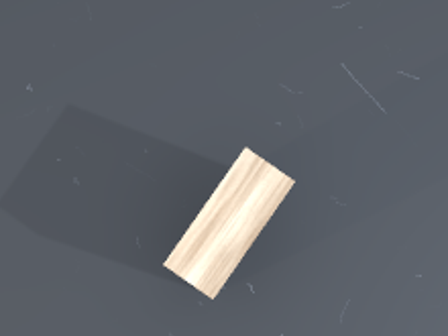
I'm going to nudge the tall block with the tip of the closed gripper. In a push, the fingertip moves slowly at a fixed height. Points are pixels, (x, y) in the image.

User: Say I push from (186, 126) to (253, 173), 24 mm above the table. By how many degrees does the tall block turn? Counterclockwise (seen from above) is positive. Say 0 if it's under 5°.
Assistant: -15
